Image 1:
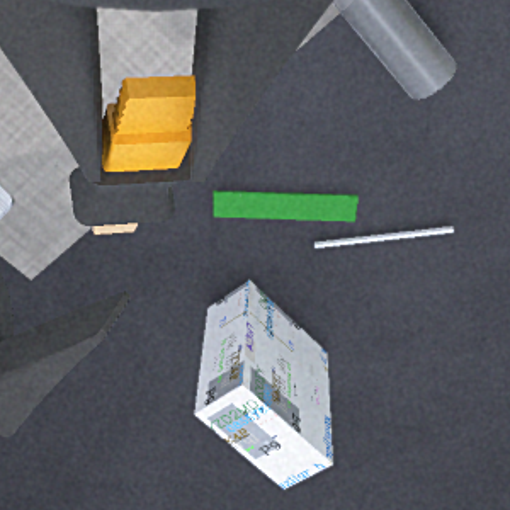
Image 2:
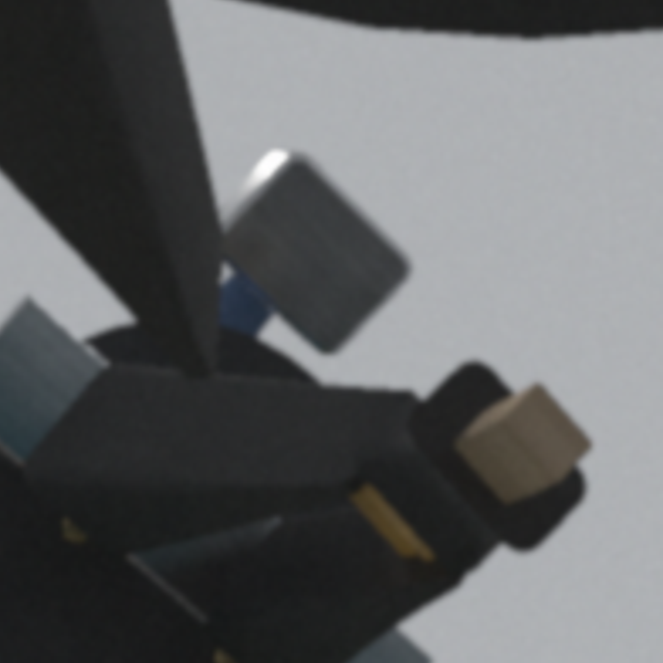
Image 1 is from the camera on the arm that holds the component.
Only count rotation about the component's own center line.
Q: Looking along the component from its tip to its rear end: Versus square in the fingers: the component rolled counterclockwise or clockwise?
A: clockwise
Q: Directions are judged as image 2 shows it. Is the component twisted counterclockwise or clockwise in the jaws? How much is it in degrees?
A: clockwise, 8.7°
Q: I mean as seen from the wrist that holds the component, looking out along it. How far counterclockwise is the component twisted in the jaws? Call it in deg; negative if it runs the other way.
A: 8.7
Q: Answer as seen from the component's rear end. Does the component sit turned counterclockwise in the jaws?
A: yes
